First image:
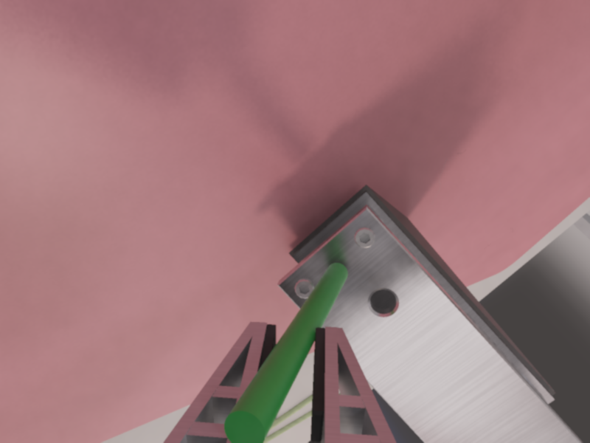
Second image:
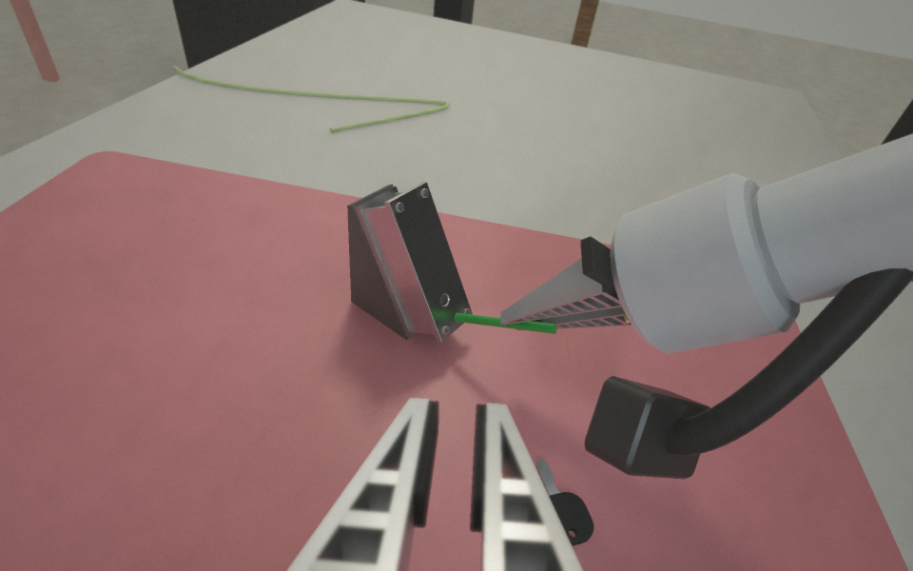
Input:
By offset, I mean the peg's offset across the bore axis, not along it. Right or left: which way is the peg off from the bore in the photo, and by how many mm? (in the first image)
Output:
Left, 12.1 mm
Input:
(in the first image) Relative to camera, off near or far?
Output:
Near
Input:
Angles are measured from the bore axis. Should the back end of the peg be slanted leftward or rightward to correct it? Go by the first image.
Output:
It should be slanted rightward.
